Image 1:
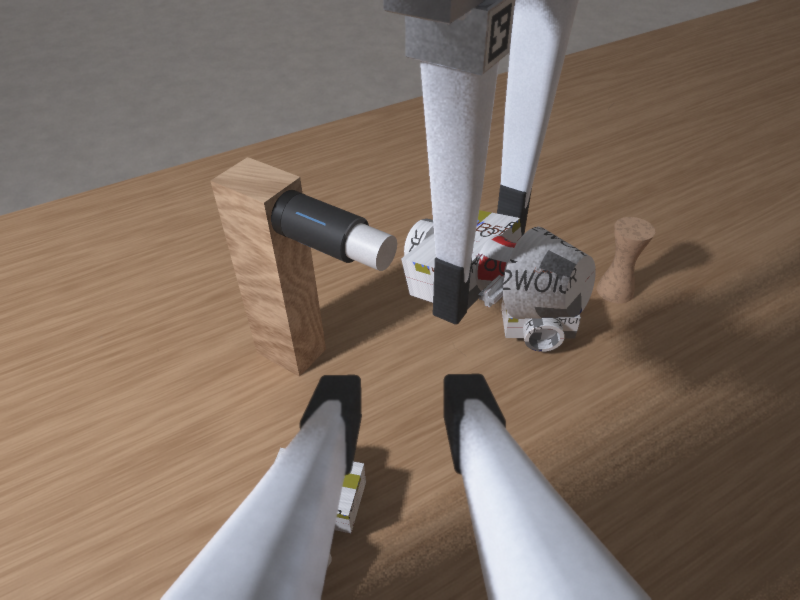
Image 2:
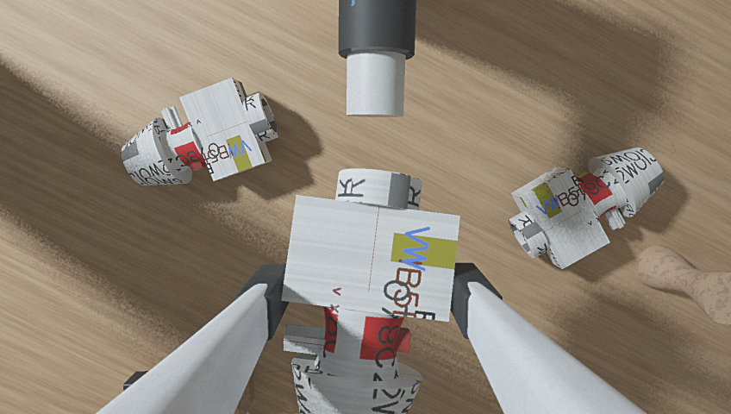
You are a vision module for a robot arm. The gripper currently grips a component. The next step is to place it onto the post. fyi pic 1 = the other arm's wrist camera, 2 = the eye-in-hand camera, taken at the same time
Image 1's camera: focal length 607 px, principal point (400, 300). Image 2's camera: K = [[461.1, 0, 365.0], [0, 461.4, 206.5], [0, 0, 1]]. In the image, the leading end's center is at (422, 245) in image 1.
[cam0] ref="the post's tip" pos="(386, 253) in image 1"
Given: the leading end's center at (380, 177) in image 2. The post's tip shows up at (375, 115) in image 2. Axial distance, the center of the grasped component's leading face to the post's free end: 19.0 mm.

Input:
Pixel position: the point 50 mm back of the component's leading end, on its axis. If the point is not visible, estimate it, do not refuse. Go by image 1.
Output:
(514, 269)
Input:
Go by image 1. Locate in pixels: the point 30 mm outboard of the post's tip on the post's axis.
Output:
(439, 275)
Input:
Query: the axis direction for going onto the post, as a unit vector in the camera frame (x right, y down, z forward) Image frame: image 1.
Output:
[-0.83, -0.37, 0.41]
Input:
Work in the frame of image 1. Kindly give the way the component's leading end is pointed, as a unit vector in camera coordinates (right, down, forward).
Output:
[-0.74, -0.25, 0.62]
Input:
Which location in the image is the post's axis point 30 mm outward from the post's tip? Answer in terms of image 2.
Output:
(373, 207)
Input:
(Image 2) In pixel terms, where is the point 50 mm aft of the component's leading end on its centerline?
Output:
(360, 344)
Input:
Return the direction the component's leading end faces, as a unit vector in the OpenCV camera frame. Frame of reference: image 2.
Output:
[0.12, -0.99, 0.09]
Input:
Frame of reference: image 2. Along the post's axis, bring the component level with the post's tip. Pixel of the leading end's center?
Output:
(382, 113)
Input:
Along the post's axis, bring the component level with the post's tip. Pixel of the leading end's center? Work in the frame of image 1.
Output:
(388, 232)
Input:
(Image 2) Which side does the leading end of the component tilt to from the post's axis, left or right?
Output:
right
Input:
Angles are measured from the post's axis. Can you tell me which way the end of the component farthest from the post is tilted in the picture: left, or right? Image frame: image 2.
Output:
Left
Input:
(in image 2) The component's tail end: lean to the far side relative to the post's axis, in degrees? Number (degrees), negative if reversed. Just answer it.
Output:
-14
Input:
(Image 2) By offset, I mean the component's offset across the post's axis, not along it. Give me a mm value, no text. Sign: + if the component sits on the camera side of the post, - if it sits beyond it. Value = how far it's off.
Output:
11.5
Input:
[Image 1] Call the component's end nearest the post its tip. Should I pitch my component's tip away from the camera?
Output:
No.
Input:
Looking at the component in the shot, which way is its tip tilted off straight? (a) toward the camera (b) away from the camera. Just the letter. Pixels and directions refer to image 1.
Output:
b
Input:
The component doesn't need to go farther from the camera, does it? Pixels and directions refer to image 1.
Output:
Yes, it does.
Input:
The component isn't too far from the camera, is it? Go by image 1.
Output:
No, it isn't.
